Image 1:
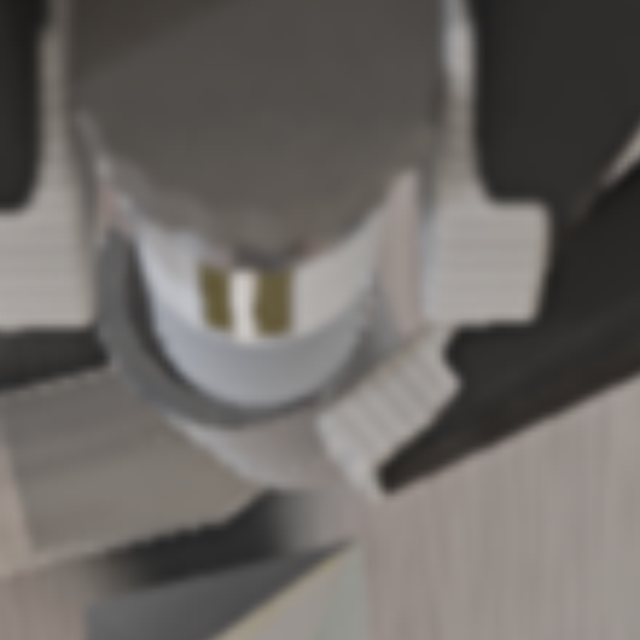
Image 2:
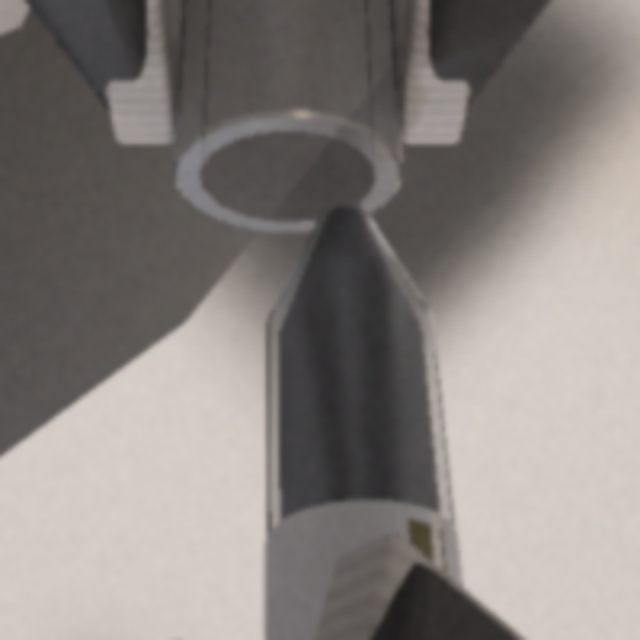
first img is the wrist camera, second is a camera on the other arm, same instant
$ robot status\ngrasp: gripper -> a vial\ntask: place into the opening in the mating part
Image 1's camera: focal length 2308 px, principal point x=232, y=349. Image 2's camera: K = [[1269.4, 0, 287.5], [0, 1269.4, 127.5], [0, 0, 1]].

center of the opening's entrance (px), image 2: x=288, y=179
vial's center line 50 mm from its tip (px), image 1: x=257, y=98
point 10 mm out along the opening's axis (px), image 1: x=212, y=260
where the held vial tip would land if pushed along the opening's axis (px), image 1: x=264, y=348
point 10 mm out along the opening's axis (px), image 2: x=288, y=285
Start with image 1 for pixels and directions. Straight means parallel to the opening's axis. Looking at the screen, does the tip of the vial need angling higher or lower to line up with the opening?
Higher
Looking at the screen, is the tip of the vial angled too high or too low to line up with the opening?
Too low
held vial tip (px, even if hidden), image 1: x=260, y=343
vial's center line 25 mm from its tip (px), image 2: x=358, y=486
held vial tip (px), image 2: x=343, y=208
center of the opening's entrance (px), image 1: x=232, y=287
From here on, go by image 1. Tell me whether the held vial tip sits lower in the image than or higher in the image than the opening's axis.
lower
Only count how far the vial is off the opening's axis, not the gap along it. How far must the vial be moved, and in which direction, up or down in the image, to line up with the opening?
4.3 mm up
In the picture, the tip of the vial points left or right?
left
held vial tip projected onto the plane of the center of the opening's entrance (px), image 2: x=342, y=185
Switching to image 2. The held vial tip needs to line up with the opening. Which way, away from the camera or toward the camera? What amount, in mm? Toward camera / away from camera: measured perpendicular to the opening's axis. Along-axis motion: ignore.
toward, 1.1 mm
